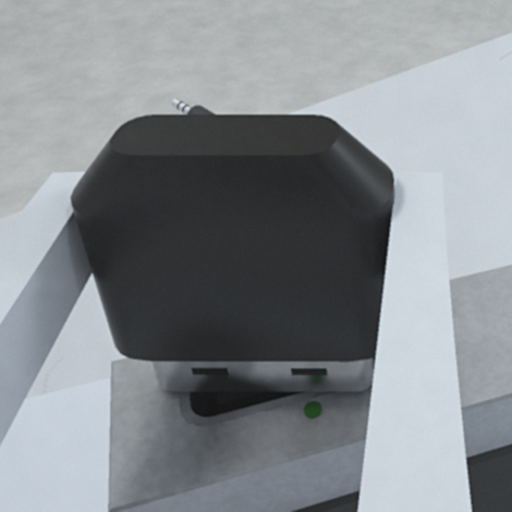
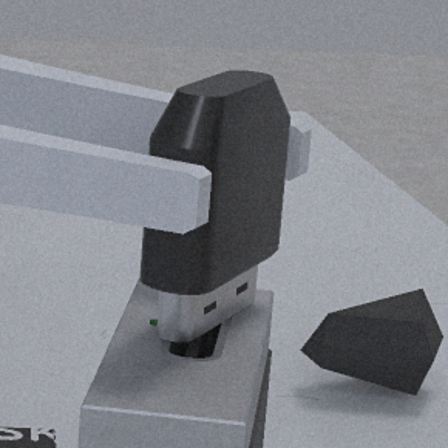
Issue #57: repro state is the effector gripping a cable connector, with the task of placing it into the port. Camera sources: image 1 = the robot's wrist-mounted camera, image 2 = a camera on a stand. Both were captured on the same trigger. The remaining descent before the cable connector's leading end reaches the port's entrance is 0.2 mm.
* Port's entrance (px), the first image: (304, 371)
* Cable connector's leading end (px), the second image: (207, 318)

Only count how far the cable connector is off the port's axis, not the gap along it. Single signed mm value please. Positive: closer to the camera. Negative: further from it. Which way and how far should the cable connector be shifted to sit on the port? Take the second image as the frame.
3.9

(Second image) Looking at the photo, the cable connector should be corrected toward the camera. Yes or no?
Yes
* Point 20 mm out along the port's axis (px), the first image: (285, 239)
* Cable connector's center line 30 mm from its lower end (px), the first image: (231, 162)
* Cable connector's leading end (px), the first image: (268, 374)
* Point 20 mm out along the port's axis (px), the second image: (210, 186)
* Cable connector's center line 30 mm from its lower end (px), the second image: (224, 107)

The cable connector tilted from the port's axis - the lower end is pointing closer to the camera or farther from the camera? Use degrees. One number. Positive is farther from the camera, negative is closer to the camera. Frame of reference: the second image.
0
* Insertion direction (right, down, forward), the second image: [-0.08, 0.95, 0.29]

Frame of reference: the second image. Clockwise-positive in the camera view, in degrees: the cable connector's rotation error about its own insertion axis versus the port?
19°

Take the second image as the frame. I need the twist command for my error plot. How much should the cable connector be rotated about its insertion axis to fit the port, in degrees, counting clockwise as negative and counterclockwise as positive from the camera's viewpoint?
19°
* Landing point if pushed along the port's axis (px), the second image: (207, 319)
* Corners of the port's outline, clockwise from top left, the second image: (186, 298), (227, 302), (211, 360), (166, 355)
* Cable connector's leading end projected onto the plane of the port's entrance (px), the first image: (268, 375)
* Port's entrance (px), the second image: (198, 328)

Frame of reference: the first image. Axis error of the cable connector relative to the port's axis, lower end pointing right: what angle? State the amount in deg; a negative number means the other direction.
0
